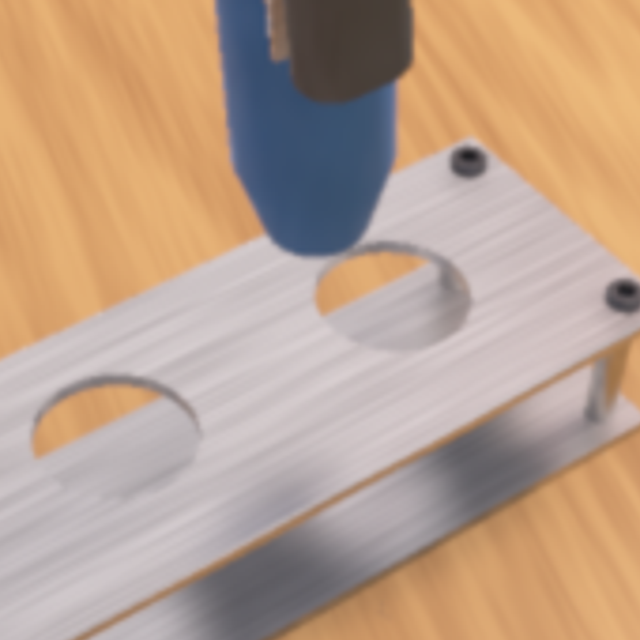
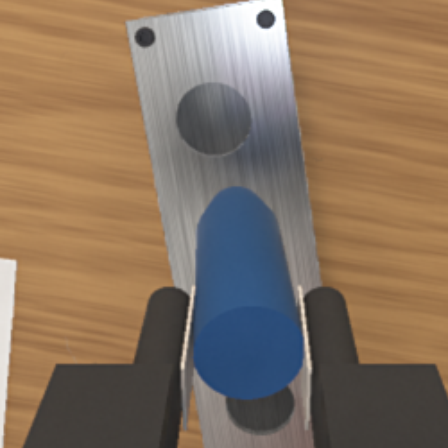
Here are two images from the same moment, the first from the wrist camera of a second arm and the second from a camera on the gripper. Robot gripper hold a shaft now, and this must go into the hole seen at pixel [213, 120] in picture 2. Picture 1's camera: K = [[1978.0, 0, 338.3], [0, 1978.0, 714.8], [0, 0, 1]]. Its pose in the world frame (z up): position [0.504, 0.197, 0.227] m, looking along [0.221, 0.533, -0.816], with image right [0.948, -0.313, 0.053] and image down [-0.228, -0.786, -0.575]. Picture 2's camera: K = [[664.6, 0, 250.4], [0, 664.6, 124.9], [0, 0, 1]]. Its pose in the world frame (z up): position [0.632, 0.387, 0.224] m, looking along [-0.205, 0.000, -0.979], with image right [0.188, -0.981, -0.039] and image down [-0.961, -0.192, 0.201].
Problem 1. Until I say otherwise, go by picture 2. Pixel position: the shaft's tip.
[235, 210]
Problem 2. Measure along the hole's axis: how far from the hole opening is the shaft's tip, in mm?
29 mm
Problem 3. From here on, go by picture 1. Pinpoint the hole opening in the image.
[392, 295]
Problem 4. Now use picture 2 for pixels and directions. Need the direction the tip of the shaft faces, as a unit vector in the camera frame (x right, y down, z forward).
[-0.07, -0.34, 0.94]
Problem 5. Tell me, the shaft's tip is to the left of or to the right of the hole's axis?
Right
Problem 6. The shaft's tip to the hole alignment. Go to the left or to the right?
Left
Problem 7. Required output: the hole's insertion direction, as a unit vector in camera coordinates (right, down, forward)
[0.04, -0.20, 0.98]
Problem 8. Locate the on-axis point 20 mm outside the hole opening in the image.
[206, 134]
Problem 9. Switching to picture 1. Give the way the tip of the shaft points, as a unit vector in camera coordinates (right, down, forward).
[0.02, 0.44, 0.90]
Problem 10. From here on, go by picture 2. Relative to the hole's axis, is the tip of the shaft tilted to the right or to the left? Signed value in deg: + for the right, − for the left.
-5.9
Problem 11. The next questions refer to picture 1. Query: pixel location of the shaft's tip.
[316, 214]
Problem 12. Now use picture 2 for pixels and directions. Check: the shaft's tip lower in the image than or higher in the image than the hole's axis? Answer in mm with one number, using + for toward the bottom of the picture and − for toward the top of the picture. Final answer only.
19
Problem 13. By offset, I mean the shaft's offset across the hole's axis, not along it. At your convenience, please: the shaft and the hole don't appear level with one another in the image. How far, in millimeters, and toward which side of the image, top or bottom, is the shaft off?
Toward the bottom, 19 mm
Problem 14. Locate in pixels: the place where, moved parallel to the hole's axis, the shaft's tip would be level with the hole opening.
[241, 180]
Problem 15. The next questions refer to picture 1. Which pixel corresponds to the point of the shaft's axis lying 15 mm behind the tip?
[312, 132]
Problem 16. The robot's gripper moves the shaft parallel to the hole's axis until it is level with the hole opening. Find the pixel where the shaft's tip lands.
[307, 373]
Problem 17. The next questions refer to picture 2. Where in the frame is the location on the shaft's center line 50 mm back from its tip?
[247, 327]
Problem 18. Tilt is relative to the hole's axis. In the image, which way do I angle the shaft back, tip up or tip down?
Tip down
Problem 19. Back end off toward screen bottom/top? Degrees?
Toward screen bottom, 8.0°
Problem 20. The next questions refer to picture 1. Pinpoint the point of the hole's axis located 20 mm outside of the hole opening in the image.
[403, 187]
